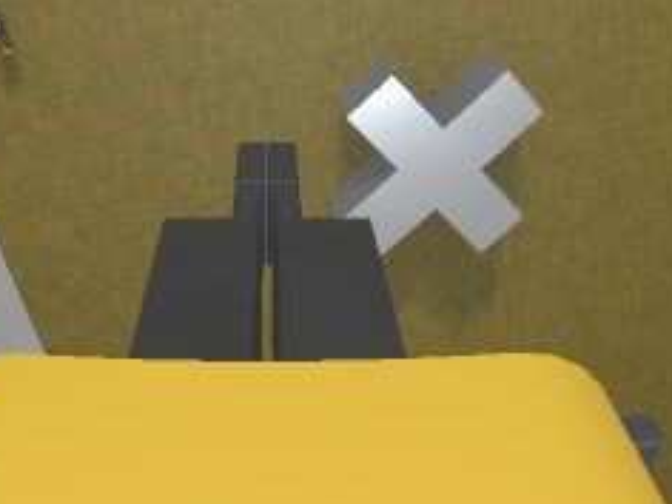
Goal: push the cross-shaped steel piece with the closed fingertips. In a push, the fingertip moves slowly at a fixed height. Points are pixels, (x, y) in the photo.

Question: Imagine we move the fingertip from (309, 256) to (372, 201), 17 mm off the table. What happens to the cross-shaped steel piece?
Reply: It slides along with almost no turn.
